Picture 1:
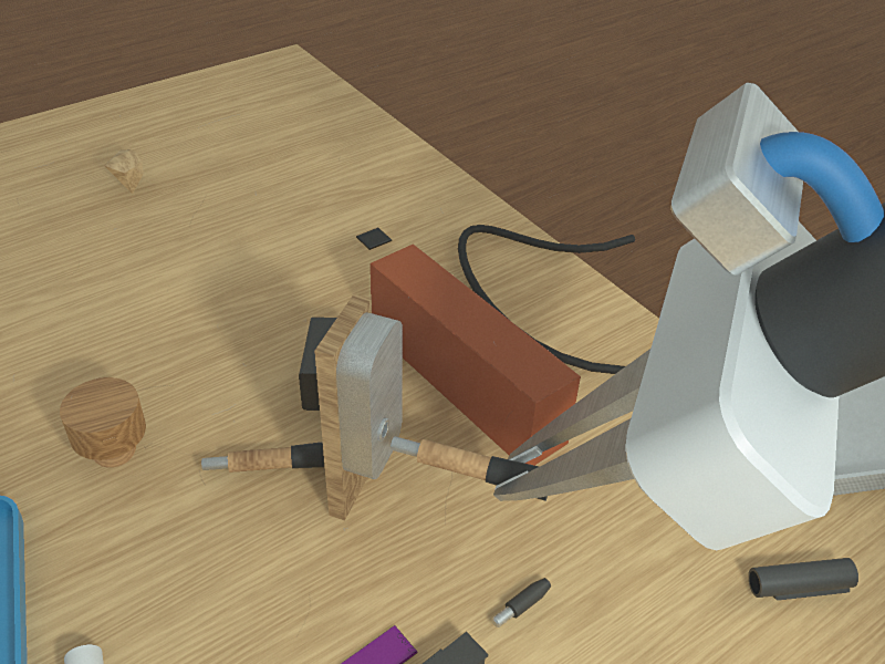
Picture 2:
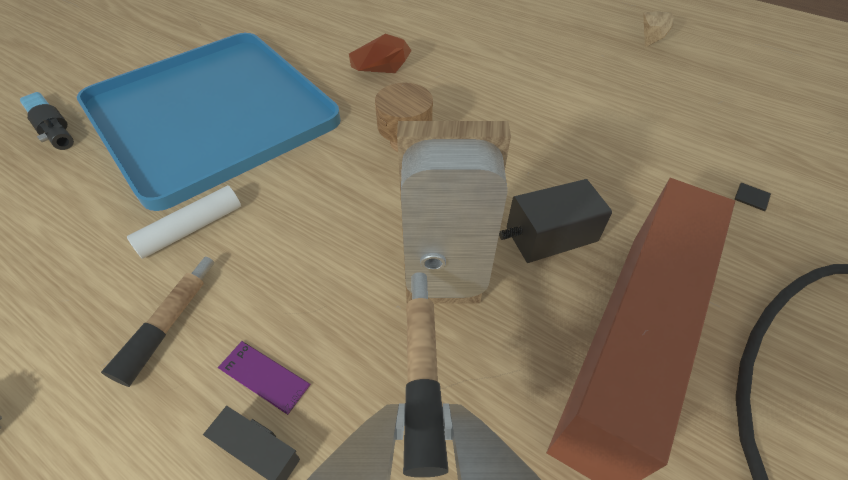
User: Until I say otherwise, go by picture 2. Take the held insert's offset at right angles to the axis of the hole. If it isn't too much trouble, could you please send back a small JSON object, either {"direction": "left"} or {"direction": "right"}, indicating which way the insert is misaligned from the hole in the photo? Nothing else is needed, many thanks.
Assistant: {"direction": "left"}
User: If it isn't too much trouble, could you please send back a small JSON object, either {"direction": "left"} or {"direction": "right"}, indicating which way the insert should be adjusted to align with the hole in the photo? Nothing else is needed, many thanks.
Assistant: {"direction": "right"}
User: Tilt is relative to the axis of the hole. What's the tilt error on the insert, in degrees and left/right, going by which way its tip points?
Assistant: 2° left
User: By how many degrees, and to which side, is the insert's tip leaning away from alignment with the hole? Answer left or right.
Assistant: 2 degrees, left
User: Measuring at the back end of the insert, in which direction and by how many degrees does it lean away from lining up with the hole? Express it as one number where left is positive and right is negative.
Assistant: -2°
